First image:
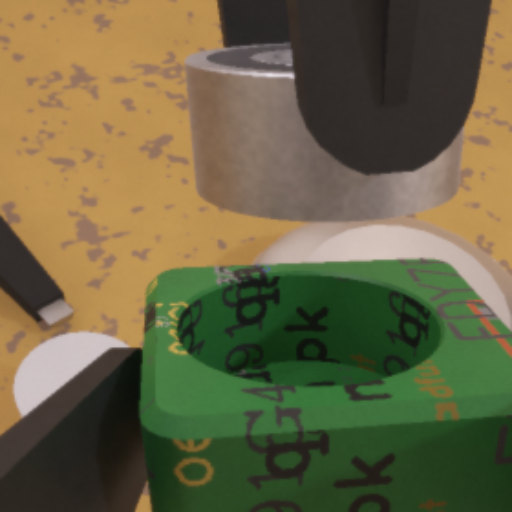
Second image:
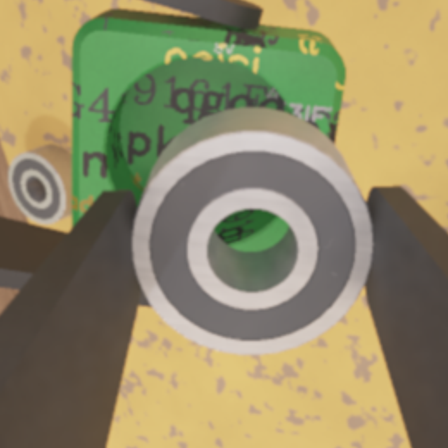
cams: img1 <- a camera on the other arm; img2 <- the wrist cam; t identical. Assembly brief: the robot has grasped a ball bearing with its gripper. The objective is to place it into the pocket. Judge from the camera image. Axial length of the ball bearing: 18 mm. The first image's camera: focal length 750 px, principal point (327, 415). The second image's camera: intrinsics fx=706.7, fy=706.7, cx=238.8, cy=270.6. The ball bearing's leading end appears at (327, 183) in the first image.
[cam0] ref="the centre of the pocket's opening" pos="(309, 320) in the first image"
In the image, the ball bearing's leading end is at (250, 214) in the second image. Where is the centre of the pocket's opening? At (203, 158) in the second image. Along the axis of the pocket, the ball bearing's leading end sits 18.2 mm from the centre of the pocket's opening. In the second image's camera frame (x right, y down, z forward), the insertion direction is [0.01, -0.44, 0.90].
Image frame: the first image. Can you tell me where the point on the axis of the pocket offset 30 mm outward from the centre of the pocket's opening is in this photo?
(313, 114)
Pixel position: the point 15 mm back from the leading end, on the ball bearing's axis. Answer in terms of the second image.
(252, 245)
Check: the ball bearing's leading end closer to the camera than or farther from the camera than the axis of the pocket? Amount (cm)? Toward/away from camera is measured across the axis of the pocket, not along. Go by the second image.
farther, 0.4 cm
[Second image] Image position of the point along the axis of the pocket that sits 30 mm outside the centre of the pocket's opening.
(193, 210)
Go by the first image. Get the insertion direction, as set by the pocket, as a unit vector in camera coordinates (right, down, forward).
[-0.03, 0.85, 0.53]
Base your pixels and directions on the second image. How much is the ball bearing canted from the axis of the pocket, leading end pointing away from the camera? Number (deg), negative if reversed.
1.6
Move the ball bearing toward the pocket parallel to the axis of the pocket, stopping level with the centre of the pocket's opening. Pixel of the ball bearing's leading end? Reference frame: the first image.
(324, 293)
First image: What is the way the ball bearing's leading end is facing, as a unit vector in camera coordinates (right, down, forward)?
[0.00, 0.85, 0.52]
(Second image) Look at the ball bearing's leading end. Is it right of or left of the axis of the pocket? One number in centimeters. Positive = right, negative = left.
1.0
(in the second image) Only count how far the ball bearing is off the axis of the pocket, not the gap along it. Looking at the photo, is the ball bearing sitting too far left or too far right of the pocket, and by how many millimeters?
Too far right, 10 mm
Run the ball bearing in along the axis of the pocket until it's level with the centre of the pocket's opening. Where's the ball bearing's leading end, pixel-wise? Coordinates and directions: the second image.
(250, 182)
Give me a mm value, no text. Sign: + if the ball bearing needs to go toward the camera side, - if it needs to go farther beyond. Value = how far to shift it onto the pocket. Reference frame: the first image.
11
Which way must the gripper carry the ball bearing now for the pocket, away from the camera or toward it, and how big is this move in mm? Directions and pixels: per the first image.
Toward the camera, 11 mm.
